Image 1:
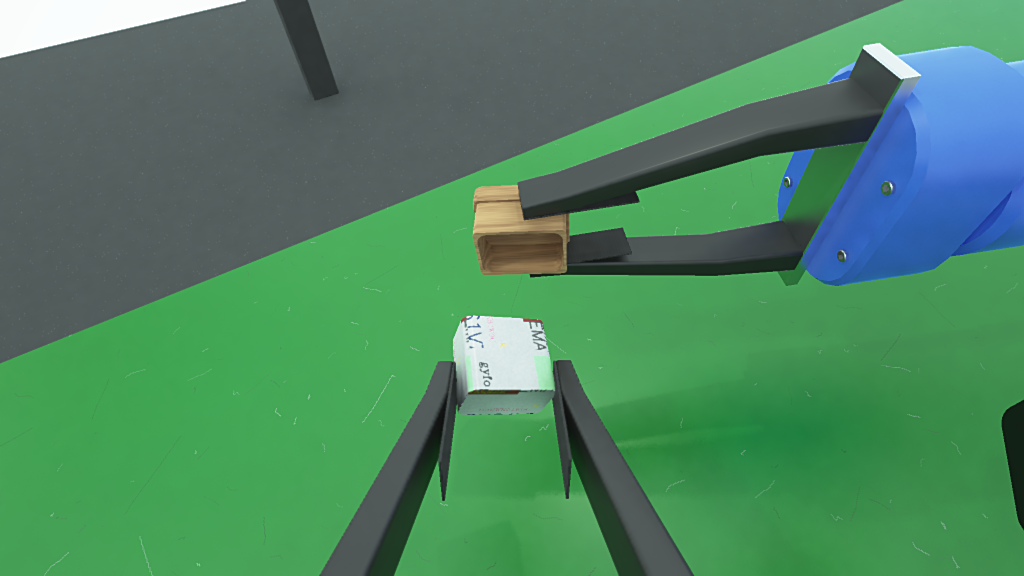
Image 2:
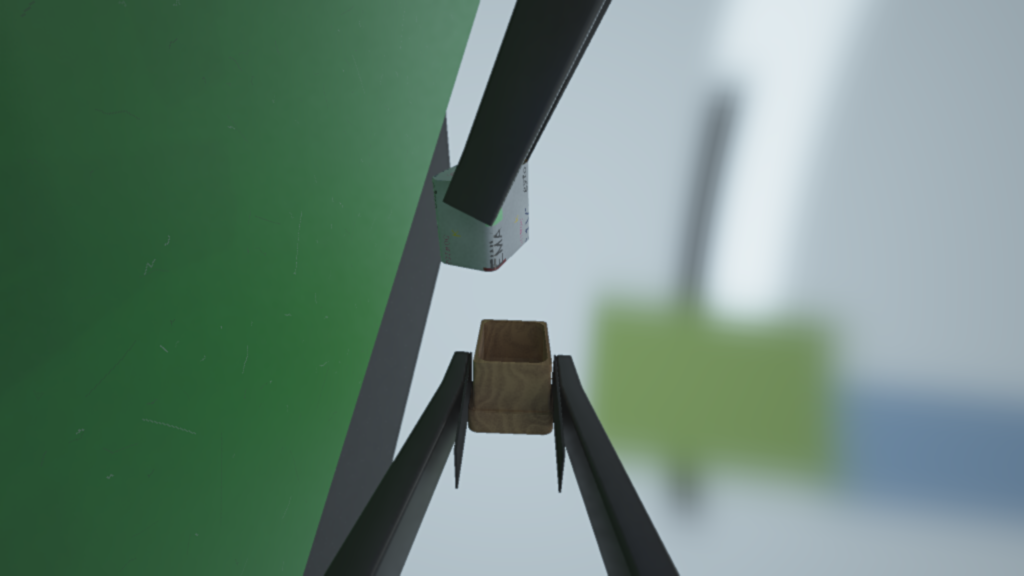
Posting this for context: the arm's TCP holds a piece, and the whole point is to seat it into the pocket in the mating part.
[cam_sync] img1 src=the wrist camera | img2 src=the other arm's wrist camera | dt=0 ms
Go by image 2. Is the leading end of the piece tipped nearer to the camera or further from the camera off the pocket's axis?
further
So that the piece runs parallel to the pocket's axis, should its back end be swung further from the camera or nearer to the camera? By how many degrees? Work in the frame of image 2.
10° further
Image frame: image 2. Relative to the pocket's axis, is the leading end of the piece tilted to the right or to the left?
right
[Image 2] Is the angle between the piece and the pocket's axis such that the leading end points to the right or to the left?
right
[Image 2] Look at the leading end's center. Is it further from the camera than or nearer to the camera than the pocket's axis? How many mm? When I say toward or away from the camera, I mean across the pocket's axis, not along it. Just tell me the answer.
8.6 mm further
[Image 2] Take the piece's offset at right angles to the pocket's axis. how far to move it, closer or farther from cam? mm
closer, 8.6 mm
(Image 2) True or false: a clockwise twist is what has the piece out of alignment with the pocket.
True
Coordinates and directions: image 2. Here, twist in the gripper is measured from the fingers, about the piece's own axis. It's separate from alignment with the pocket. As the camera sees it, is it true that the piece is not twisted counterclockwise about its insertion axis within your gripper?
Yes
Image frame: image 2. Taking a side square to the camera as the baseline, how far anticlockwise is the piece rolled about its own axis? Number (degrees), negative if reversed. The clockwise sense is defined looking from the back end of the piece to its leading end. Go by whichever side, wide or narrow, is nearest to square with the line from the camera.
-28
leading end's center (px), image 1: (497, 332)
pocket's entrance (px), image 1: (521, 254)
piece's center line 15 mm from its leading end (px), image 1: (502, 370)
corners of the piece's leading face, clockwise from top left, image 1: (463, 314), (545, 319), (527, 347), (451, 344)
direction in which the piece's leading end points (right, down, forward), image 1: [-0.13, -0.80, 0.58]
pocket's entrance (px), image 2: (513, 339)
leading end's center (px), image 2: (487, 249)
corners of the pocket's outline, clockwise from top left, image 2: (484, 320), (543, 322), (548, 363), (476, 360)
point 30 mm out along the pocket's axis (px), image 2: (516, 252)
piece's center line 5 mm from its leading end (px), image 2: (486, 235)
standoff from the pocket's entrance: 28.5 mm
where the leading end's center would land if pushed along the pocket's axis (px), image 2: (486, 328)
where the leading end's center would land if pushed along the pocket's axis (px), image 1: (502, 271)
